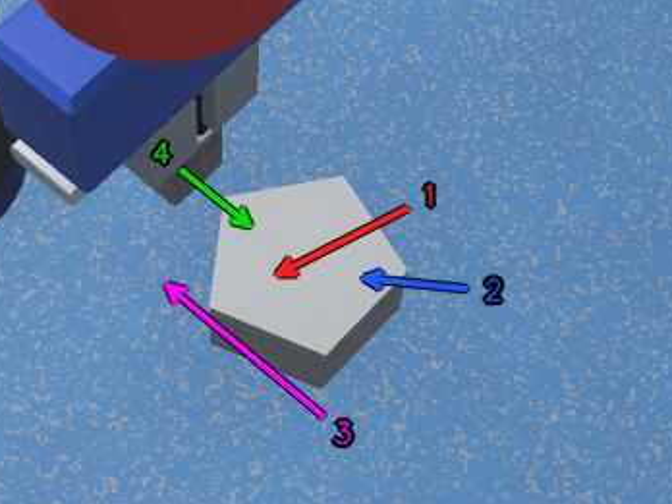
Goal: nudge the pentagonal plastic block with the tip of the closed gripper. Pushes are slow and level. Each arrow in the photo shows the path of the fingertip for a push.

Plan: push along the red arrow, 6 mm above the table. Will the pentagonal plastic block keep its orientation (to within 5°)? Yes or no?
No
